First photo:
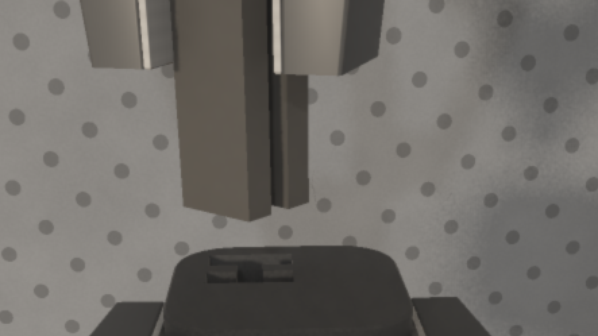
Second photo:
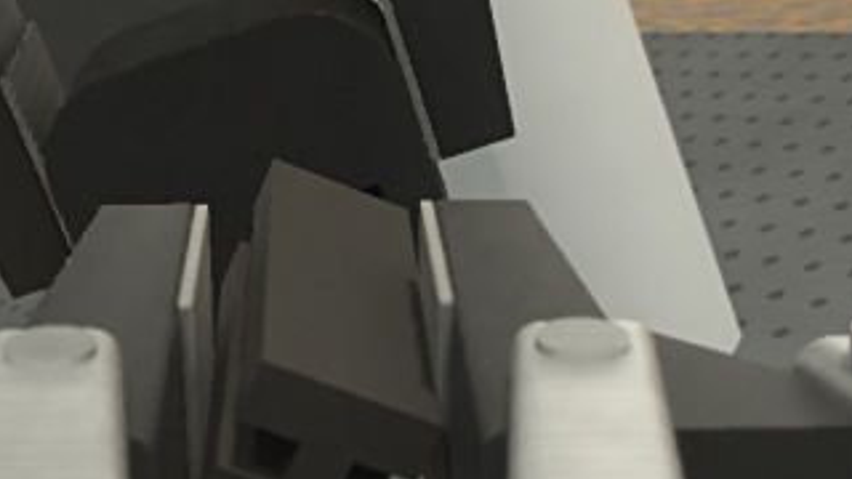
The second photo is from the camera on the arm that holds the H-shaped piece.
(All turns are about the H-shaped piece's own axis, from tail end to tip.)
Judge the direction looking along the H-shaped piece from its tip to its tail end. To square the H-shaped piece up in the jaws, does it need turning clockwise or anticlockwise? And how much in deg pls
23° clockwise
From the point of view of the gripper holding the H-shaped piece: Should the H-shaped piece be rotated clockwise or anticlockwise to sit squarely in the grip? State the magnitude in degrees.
23° anticlockwise
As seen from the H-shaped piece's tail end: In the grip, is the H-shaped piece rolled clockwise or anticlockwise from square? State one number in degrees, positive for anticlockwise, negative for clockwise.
-23
